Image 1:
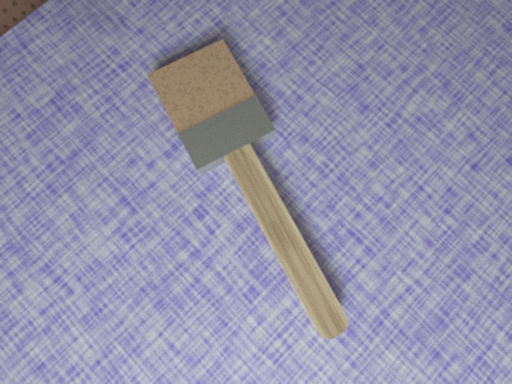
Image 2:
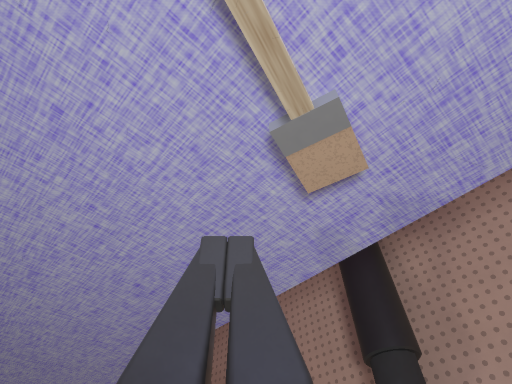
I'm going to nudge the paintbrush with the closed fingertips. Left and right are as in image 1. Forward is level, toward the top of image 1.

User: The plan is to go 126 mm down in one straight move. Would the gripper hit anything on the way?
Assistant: No
